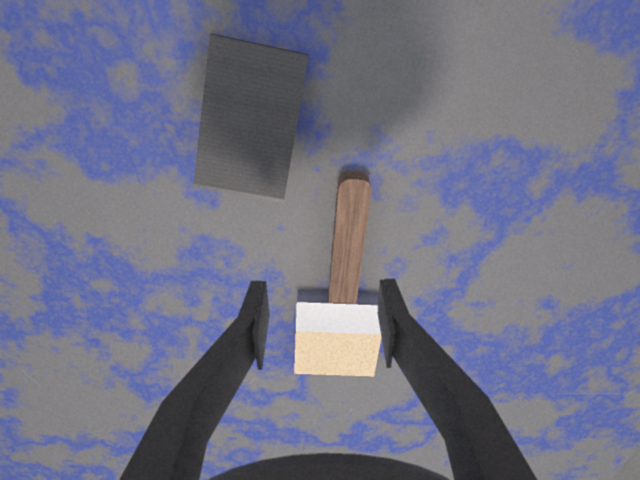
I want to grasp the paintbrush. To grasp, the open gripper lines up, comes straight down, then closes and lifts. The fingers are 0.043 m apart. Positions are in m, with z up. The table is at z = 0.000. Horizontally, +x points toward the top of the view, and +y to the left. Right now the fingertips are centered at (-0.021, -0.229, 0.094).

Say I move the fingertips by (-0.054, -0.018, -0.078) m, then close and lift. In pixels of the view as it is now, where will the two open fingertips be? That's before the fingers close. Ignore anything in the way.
(315, 281) and (385, 280)

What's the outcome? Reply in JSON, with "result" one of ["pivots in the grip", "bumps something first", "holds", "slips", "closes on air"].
{"result": "closes on air"}

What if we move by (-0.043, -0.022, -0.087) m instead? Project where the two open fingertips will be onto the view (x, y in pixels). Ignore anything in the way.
(321, 258) and (390, 257)

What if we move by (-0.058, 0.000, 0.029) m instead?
(271, 452) and (376, 451)

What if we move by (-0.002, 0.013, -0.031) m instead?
(246, 255) and (340, 254)

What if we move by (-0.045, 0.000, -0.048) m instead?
(281, 301) and (360, 300)
